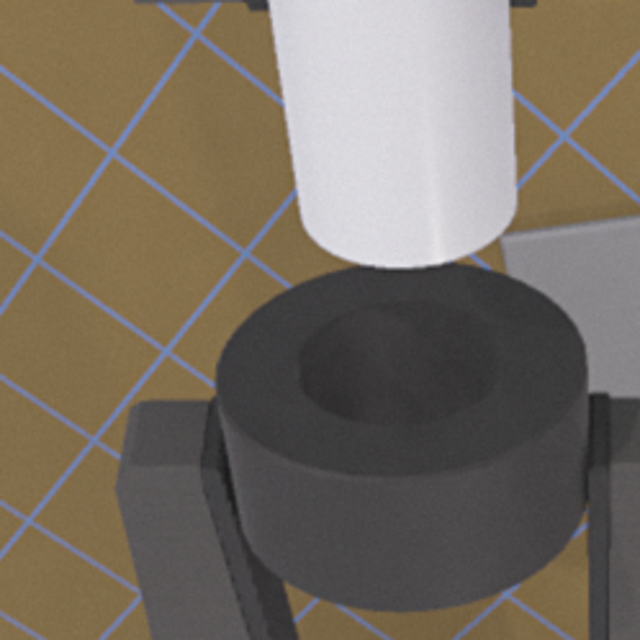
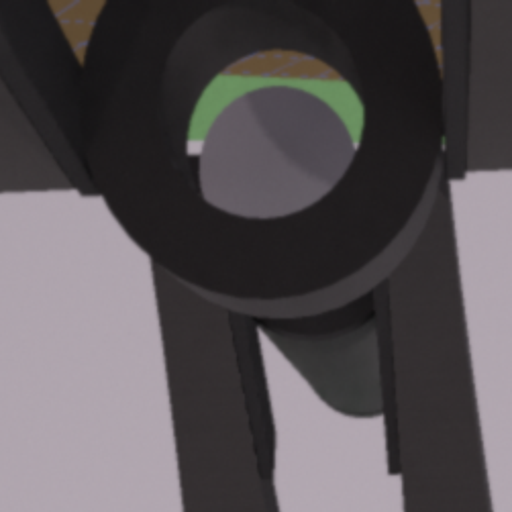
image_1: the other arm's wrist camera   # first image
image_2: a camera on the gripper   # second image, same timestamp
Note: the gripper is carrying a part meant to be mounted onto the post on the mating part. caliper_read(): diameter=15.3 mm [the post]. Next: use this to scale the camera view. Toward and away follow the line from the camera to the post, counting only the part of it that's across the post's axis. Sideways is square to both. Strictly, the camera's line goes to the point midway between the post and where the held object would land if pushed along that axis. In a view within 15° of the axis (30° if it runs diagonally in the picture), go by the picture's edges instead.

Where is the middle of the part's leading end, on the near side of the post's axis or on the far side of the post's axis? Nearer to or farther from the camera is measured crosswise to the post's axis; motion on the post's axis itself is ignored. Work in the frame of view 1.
near side
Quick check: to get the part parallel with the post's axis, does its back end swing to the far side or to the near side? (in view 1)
far side
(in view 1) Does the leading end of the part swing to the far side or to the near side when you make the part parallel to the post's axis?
near side
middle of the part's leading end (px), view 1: [401, 360]
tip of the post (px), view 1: [409, 203]
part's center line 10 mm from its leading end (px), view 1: [411, 464]
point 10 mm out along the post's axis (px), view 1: [420, 320]
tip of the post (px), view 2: [278, 169]
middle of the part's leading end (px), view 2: [279, 149]
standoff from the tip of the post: 12.5 mm
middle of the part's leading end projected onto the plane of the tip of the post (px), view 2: [295, 186]
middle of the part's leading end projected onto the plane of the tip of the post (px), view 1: [385, 216]
